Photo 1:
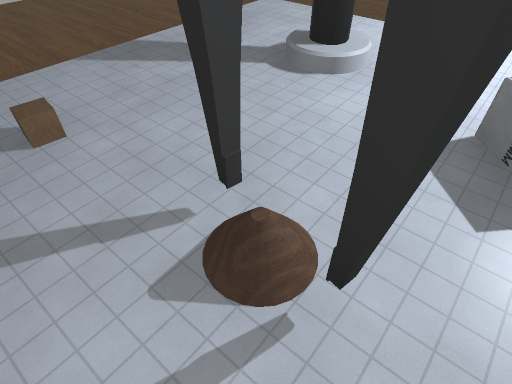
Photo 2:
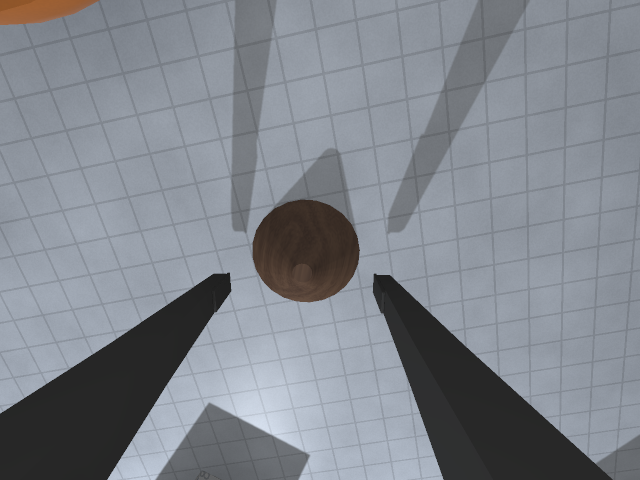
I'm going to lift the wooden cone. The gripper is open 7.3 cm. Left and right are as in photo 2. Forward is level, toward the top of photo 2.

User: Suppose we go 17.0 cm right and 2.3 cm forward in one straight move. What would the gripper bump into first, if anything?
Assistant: The wooden cone
